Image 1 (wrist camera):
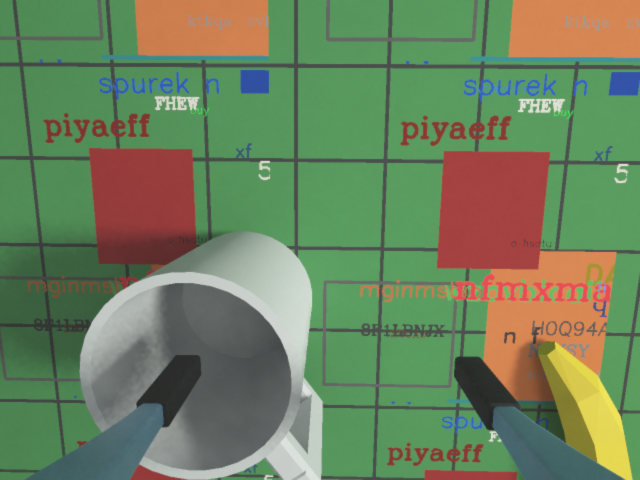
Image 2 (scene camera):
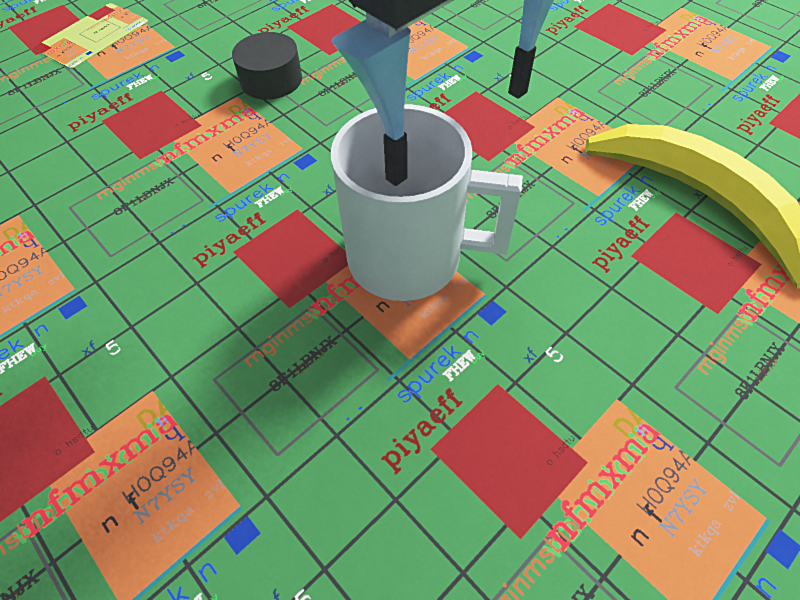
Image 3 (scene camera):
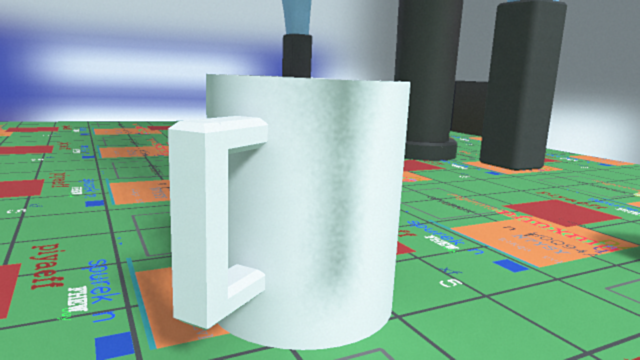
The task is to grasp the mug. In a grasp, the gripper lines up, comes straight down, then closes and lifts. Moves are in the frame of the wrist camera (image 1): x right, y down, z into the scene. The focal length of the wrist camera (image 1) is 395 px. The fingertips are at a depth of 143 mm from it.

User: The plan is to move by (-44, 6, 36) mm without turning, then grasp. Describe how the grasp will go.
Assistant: It's held firmly, and lifts cleanly.

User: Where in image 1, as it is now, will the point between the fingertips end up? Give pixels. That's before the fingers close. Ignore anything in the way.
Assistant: (228, 355)

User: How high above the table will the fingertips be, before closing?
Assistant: 39 mm
